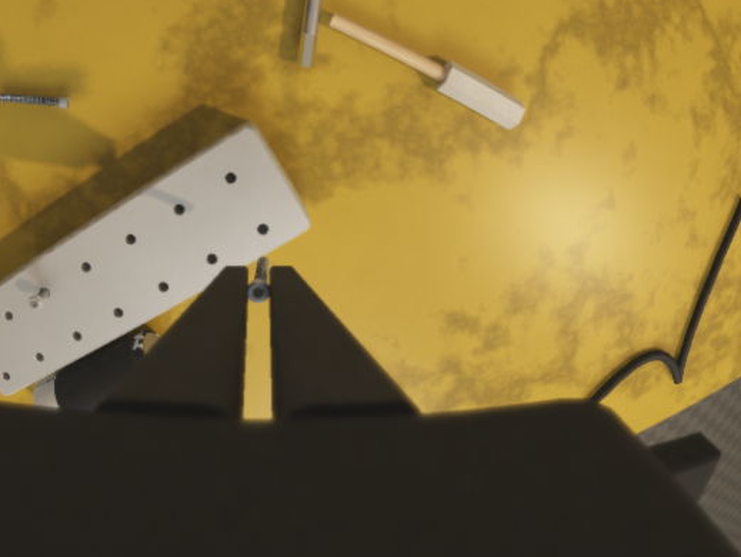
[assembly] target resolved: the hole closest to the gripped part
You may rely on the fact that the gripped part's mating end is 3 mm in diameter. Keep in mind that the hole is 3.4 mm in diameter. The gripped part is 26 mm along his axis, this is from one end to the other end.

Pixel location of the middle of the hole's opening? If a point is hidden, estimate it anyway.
(262,229)

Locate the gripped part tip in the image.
(263,261)

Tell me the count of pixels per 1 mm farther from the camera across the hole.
3.2

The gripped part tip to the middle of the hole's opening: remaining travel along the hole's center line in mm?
26.2 mm

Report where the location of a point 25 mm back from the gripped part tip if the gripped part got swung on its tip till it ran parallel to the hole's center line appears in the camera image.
(264,301)

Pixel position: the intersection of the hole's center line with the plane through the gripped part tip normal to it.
(263,257)

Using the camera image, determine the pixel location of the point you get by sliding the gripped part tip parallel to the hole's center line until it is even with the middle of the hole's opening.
(262,232)

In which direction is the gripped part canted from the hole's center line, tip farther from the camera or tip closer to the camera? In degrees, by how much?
farther, 5°

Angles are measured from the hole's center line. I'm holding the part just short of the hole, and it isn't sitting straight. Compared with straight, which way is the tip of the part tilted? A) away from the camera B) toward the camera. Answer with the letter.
A

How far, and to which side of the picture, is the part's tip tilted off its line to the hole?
3° to the right

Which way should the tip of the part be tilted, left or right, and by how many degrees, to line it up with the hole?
Left, 3 degrees
